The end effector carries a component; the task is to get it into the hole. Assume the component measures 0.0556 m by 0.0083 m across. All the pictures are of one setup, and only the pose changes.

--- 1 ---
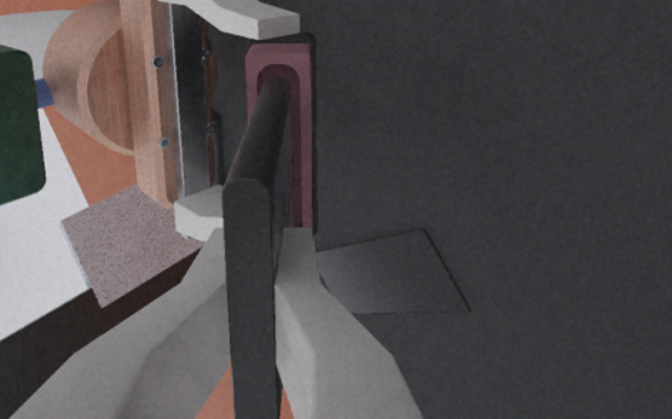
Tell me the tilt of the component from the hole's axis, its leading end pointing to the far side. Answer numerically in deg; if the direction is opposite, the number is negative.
0

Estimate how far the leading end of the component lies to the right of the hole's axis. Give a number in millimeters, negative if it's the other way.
0.0

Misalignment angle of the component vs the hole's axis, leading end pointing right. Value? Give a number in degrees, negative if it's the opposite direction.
0

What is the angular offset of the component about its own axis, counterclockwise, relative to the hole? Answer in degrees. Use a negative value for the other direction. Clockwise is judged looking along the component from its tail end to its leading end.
0

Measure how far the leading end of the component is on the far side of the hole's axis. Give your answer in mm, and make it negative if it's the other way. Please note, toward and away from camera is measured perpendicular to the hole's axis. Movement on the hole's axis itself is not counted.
0.5

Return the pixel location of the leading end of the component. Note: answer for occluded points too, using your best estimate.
(278, 169)

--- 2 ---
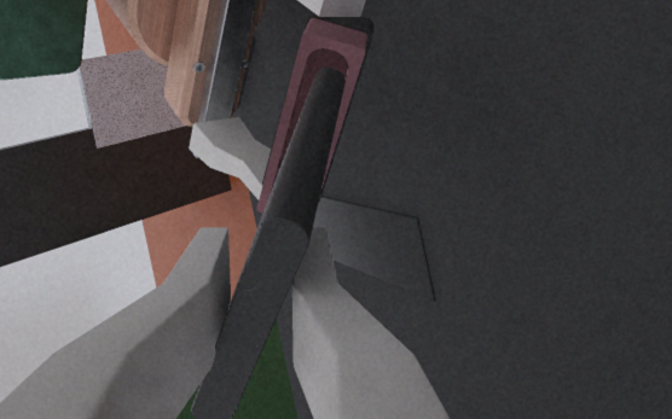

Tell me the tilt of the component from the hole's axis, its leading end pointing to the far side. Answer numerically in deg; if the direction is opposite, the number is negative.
0

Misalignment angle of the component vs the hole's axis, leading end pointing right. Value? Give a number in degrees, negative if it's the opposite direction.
0

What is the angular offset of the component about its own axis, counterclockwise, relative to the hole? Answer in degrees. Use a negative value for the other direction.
-5

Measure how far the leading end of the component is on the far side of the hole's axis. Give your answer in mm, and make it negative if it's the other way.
-1.9

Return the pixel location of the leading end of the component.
(301, 151)

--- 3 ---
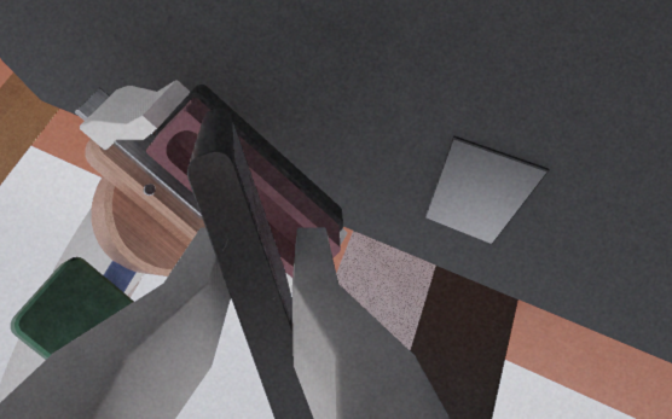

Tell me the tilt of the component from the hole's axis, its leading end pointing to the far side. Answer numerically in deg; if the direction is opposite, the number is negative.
14

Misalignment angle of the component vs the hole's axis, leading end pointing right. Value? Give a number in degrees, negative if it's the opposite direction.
-6

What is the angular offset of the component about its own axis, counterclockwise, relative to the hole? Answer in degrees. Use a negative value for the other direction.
-28

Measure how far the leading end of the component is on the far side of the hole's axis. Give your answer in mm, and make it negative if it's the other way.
-4.9

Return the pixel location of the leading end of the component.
(244, 198)

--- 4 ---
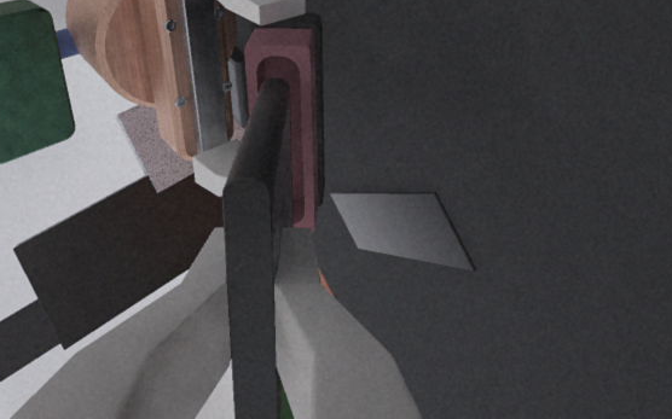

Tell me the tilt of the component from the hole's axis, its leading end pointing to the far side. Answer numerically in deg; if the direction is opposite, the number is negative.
12

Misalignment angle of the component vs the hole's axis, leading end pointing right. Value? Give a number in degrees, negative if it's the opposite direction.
-2

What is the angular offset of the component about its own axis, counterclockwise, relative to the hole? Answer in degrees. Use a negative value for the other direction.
0

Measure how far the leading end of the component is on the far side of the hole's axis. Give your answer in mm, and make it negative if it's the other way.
2.7

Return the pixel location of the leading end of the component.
(277, 169)
